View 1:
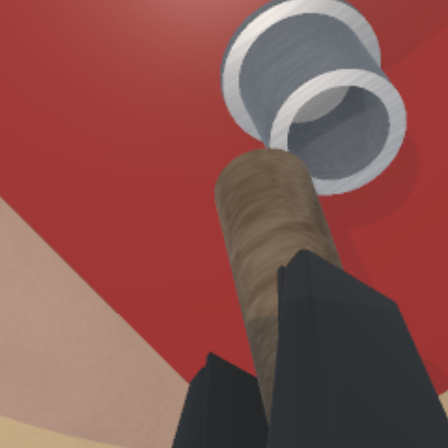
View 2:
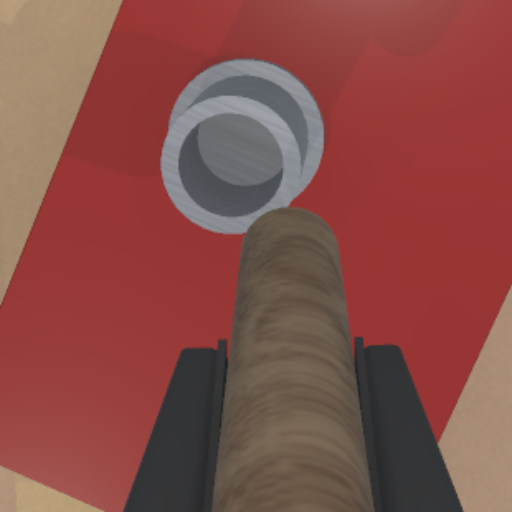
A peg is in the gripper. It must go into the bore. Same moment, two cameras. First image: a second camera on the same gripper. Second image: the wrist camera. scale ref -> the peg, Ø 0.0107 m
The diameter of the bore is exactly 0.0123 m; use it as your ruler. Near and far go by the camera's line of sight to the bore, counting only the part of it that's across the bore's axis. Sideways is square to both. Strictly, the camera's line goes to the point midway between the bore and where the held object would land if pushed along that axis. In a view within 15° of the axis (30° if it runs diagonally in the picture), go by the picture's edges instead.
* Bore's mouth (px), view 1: [338, 134]
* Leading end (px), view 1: [263, 190]
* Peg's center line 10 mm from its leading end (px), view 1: [279, 245]
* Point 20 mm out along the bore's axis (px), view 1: [397, 230]
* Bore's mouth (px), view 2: [230, 165]
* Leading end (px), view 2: [289, 254]
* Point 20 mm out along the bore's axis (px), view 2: [204, 214]
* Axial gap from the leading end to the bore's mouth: 7.2 mm
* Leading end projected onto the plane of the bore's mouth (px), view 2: [294, 234]
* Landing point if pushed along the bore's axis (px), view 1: [247, 156]
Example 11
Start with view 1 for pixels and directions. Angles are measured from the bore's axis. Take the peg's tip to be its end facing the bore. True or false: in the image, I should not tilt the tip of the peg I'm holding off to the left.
False
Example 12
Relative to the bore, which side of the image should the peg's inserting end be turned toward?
Left
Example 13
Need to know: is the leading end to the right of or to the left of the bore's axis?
Left
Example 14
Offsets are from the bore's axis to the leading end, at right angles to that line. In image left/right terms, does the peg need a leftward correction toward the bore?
No
